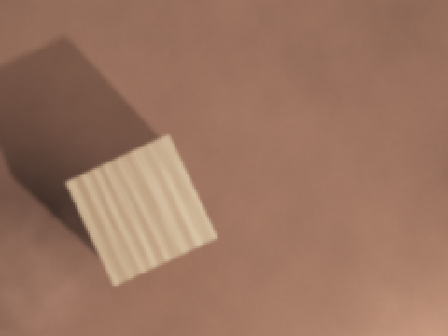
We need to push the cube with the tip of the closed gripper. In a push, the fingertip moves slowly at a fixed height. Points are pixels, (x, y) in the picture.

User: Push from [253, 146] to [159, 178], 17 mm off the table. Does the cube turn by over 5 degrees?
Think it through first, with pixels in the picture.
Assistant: In the picture, it goes mostly left.
The center of mass is at [140, 207].
The push's line passes above the center of mass.
Pushing left, above the center of mass, turns it counterclockwise.
Answer: Yes
